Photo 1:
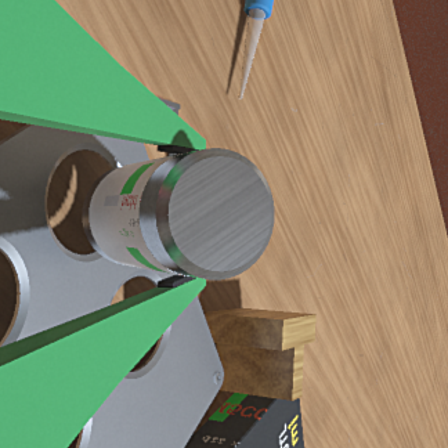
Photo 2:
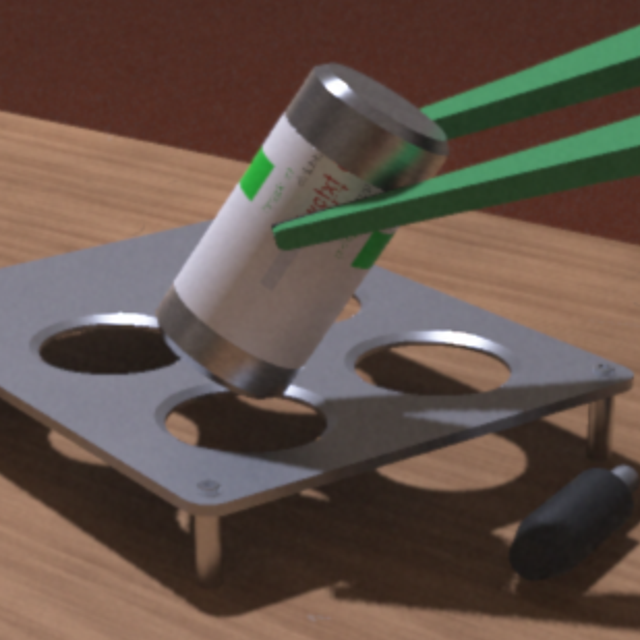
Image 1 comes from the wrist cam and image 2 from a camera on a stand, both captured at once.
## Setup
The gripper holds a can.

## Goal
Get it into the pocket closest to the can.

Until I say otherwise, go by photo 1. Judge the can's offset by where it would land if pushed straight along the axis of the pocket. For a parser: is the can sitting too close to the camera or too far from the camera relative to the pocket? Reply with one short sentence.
It is too far from the camera.
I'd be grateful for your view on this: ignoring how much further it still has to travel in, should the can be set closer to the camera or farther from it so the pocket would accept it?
closer
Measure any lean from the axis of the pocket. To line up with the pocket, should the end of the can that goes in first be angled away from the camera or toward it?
toward
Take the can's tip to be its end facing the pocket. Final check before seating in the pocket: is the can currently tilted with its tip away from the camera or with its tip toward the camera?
It is tilted with its tip 32° away from the camera.
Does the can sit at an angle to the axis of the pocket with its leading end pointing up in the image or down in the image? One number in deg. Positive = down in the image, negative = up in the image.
1
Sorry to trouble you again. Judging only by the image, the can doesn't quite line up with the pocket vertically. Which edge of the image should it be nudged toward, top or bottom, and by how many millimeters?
Top, 3.6 mm
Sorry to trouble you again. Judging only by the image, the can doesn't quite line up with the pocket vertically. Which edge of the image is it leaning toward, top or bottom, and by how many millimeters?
Bottom, 3.6 mm
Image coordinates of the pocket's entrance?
[90, 202]
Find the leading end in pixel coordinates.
[130, 214]
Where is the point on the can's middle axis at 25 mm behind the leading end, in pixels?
[162, 214]
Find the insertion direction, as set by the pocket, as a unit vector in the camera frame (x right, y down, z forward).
[-0.91, 0.00, 0.42]
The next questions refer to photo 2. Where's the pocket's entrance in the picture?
[245, 415]
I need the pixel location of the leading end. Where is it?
[215, 358]
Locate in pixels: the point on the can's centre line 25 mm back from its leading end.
[286, 252]
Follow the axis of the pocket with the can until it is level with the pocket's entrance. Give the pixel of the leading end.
[215, 408]
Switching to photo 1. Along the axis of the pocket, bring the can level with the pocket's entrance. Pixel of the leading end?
[102, 214]
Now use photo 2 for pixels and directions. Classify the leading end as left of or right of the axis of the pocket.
Left
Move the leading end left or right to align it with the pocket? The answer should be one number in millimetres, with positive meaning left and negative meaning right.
-5.7
